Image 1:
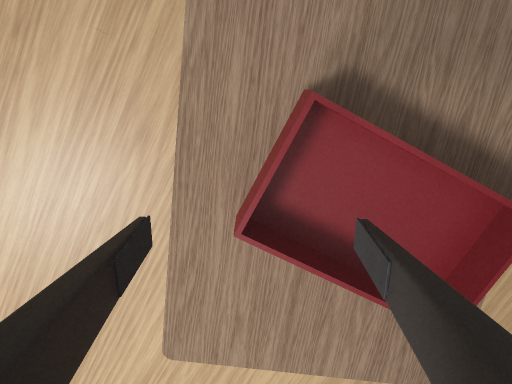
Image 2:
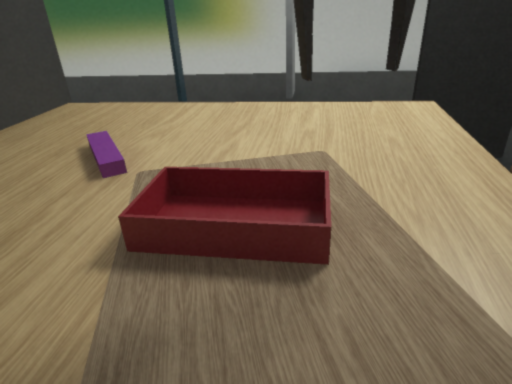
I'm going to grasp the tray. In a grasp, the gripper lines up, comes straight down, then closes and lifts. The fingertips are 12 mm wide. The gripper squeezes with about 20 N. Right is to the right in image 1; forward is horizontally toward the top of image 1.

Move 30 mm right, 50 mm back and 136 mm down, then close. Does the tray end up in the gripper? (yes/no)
no
